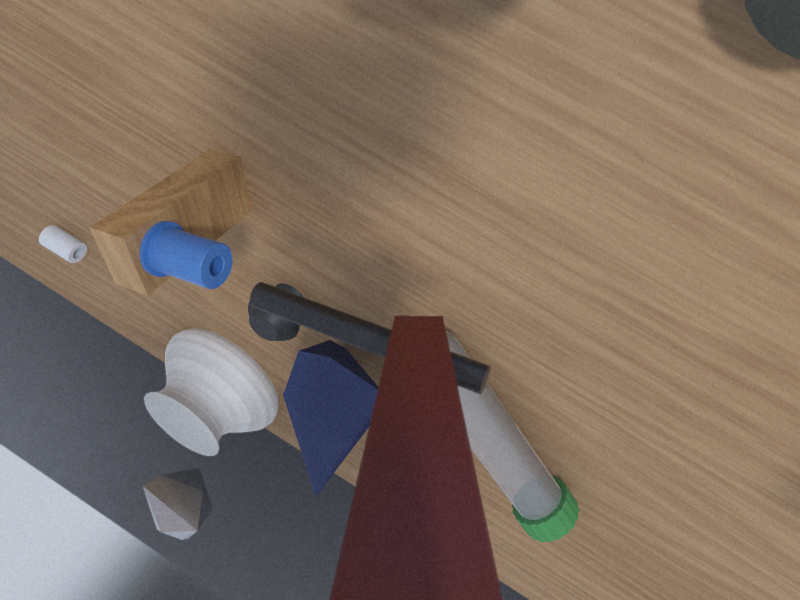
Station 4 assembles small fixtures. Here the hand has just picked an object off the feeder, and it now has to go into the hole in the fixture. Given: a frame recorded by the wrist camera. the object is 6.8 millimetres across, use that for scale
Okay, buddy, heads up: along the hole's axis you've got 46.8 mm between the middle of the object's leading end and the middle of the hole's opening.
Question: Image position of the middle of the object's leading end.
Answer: (258, 294)
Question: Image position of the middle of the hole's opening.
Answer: (217, 266)
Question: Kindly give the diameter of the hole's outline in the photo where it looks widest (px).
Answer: 20 px
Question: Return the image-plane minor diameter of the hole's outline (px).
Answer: 13 px
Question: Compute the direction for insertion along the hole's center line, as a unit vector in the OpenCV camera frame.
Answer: [-0.90, -0.28, 0.34]
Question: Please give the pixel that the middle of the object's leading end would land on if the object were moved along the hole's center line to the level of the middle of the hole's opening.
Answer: (126, 249)
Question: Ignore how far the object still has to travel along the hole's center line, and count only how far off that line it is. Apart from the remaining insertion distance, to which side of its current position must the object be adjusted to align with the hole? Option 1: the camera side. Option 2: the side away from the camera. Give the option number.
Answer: 2
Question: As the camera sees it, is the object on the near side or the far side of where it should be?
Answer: the near side
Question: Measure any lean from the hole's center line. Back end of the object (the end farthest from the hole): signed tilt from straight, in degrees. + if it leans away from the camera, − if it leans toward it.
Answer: 2°
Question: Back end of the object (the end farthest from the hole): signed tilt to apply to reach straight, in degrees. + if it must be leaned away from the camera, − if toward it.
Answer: -2°
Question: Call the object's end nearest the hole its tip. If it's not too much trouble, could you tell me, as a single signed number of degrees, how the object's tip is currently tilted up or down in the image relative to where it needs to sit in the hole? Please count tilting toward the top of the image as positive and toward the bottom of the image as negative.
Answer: +2°
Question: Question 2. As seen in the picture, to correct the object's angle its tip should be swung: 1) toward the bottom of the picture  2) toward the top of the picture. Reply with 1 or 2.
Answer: 1
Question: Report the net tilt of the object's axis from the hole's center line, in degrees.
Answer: 3°
